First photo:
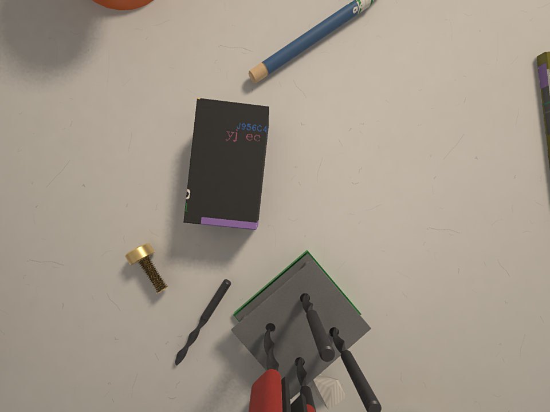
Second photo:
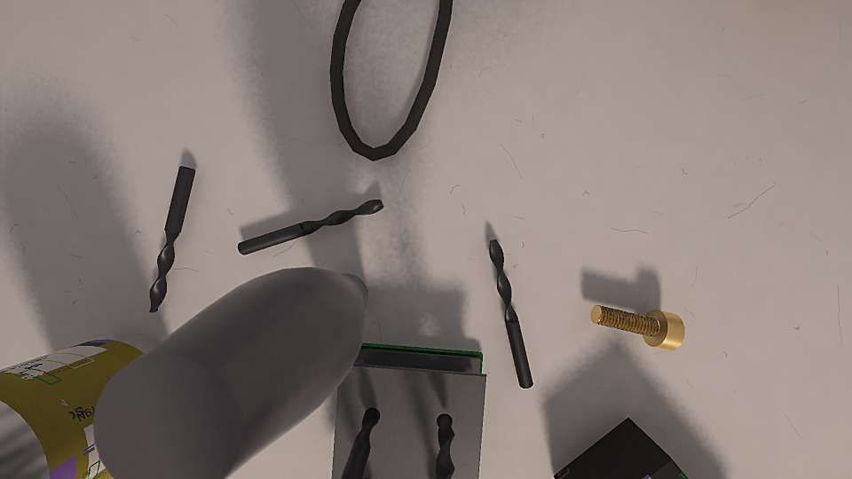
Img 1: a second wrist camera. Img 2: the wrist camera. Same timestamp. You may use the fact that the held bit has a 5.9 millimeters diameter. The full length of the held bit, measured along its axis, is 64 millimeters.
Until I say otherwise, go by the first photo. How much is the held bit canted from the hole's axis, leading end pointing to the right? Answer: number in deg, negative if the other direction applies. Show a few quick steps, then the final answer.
Leading end at (267, 333)
20 mm back along its center line: (271, 358)
If it were straight, that would be at (267, 359)
The difference has a component of 4.3 px to the right
At about 2.07 px/mm, that's 4.3 / 2.07 = 2.1 mm
Its rear end leans asin(2.1 / 20) = 6° that way, so its leading end points to the left
Answer: -6

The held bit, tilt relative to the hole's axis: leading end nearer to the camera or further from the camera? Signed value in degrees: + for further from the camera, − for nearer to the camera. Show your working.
Leading end at (267, 333)
20 mm back along its center line: (271, 358)
If it were straight, that would be at (267, 359)
The difference has a component of 0.4 px nearer to the camera
At about 2.07 px/mm, that's 0.4 / 2.07 = 0.2 mm
Its rear end leans asin(0.2 / 20) = 1° that way, so its leading end points further from the camera
Answer: 1
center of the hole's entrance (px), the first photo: (270, 328)
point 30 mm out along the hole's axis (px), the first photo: (271, 366)
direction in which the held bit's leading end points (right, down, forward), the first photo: [-0.14, 0.01, 0.99]
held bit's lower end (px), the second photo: (446, 423)
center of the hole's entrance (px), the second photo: (444, 421)
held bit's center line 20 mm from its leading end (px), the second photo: (445, 467)
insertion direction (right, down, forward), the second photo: [0.02, -0.03, 1.00]
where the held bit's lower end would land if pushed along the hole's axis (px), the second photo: (446, 416)
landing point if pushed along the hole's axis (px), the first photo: (267, 329)
